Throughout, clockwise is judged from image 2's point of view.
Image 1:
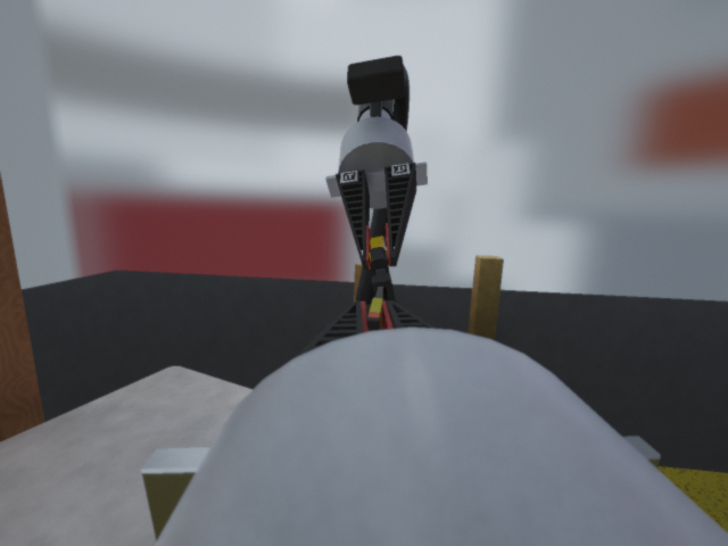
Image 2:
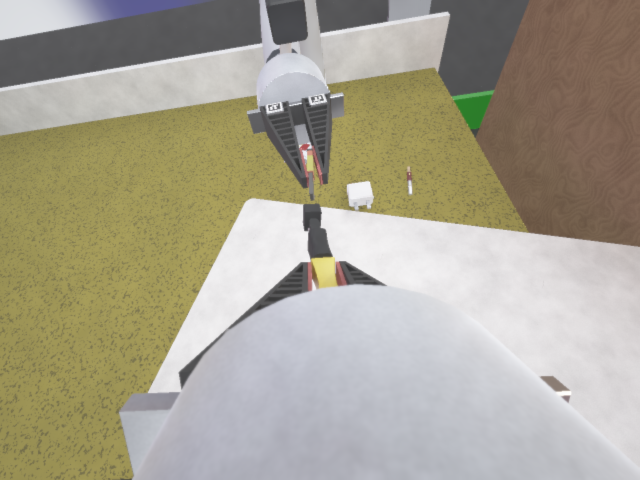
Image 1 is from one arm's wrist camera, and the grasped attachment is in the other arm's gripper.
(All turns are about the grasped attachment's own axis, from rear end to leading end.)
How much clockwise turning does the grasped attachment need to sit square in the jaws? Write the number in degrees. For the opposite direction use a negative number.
-3
